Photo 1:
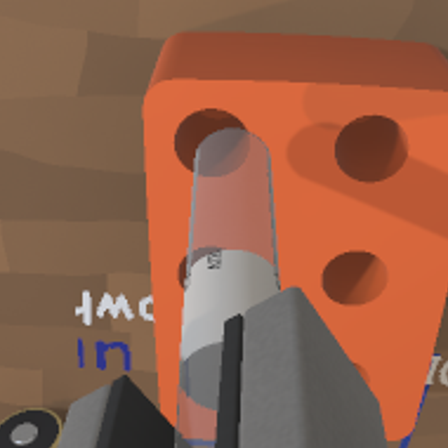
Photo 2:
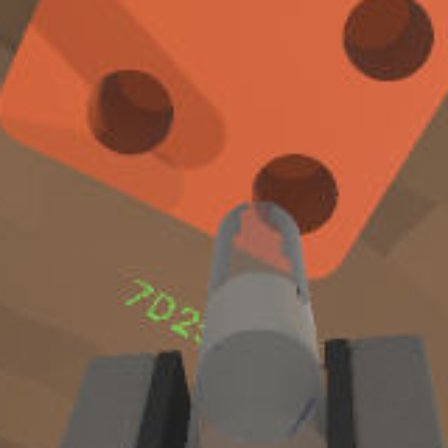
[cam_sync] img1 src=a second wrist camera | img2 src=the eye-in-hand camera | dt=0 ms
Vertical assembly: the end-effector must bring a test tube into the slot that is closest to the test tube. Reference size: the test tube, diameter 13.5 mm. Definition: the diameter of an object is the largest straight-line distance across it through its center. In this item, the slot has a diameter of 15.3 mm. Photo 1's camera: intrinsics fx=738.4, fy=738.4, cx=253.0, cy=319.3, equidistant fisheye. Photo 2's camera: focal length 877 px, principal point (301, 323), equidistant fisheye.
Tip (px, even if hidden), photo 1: (232, 158)
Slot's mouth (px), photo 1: (211, 143)
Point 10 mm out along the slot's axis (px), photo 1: (209, 165)
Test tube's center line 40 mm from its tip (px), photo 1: (232, 312)
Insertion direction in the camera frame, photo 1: [0.00, -0.62, 0.78]
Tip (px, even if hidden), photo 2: (258, 240)
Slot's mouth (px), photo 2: (294, 195)
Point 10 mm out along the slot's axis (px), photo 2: (295, 216)
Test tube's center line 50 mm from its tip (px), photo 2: (258, 379)
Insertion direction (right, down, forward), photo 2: [-0.02, -0.48, 0.88]
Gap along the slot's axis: 15.9 mm
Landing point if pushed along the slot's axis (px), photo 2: (260, 205)
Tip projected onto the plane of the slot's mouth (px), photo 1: (234, 123)

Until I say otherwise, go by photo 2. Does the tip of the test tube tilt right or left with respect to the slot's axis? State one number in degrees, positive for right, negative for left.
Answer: -1.6

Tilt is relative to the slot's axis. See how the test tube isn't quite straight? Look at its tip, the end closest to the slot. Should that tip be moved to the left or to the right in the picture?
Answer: Right

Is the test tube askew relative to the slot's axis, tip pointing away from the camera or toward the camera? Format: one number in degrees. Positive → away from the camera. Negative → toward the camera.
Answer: +5.6

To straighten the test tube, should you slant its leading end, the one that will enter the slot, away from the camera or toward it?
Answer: toward

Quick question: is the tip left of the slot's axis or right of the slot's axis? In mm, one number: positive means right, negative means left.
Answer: -6.0

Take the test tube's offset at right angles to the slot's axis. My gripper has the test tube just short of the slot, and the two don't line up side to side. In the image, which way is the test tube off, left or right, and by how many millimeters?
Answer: Left, 6.0 mm

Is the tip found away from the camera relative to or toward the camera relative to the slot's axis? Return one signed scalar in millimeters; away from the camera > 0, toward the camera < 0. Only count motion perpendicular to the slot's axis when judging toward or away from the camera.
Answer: +2.0

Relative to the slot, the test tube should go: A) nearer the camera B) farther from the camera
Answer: A
